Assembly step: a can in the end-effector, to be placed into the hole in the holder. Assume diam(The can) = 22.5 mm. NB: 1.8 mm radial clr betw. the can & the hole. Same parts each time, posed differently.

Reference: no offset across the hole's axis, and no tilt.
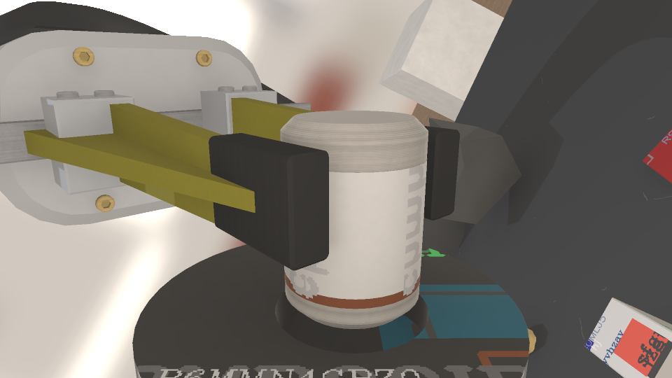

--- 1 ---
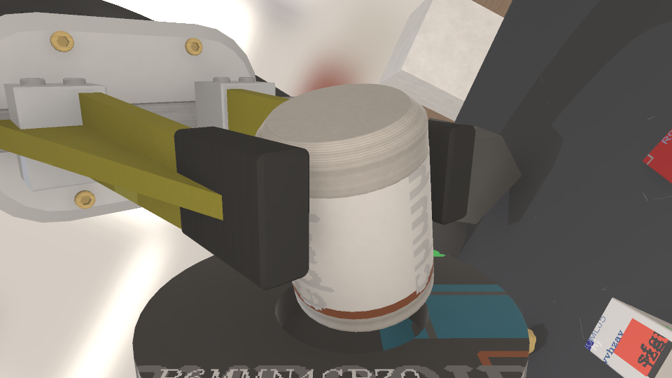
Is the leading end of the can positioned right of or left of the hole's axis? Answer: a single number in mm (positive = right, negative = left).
+2
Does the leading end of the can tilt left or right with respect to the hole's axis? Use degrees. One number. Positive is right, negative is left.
+8
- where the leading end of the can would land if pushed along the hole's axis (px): [363, 312]

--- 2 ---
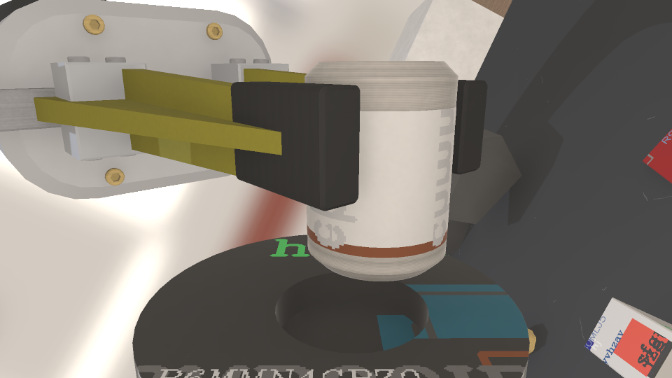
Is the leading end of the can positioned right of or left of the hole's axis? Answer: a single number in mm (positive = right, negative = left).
+4
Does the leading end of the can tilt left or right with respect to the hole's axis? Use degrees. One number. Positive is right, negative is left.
0
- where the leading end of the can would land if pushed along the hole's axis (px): [373, 306]

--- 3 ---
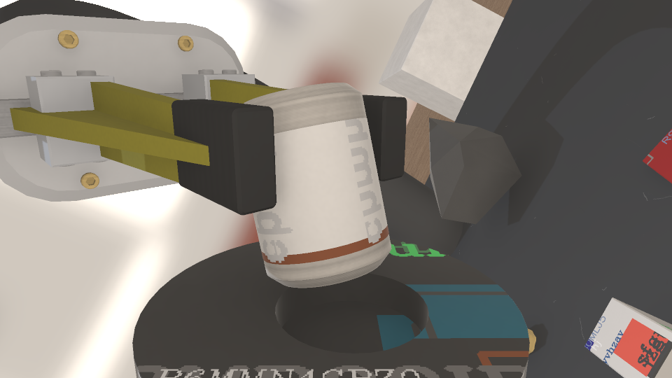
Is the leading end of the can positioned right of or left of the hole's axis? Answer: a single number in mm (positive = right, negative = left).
-4
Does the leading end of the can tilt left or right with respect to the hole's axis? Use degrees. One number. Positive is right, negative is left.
+12
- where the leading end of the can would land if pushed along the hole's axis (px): [331, 294]

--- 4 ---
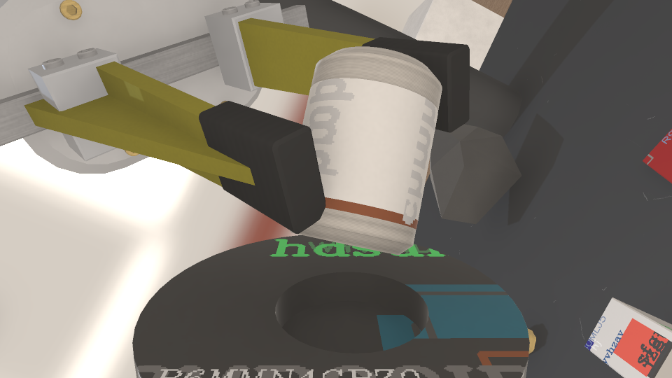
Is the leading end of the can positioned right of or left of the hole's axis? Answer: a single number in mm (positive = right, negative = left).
-1
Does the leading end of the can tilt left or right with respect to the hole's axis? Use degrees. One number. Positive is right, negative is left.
-11
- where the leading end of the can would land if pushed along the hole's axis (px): [344, 300]

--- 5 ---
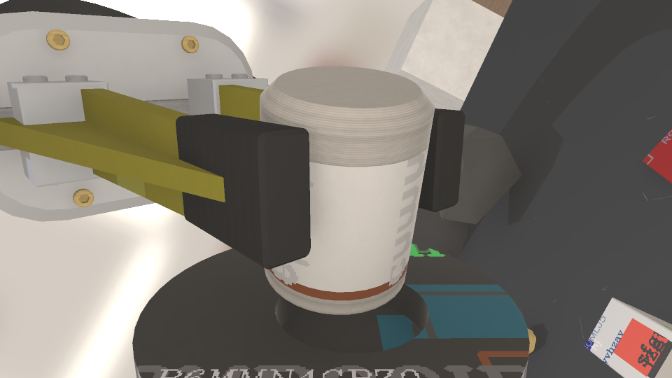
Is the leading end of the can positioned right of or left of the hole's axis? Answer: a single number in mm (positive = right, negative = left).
-3
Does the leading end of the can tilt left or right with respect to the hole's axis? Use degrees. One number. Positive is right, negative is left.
-3
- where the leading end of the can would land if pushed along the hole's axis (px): [334, 313]

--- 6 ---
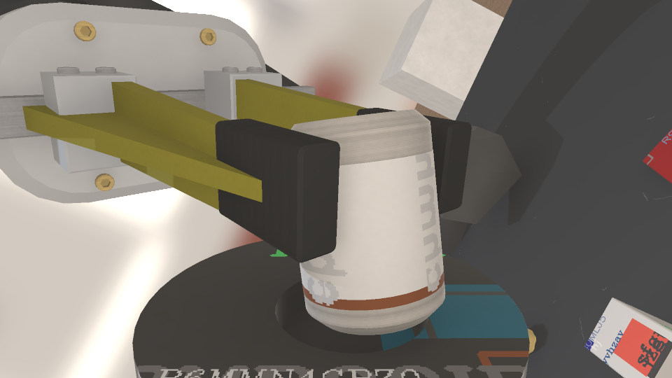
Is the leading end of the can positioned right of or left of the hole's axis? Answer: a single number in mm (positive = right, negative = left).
+4
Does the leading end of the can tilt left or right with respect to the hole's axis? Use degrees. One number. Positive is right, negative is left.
+7
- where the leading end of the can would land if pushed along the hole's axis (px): [375, 317]

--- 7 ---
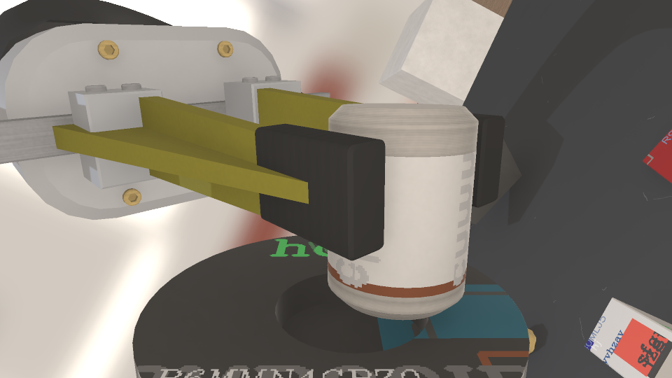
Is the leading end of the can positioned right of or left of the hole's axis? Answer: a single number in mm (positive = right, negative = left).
+7
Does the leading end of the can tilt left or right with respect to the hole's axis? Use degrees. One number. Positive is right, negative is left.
0
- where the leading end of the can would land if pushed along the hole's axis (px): [393, 307]
